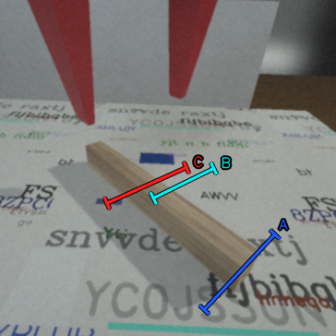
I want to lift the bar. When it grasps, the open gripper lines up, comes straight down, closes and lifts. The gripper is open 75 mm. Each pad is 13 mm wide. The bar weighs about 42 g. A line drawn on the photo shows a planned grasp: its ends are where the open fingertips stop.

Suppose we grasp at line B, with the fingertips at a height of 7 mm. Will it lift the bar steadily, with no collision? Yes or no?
No
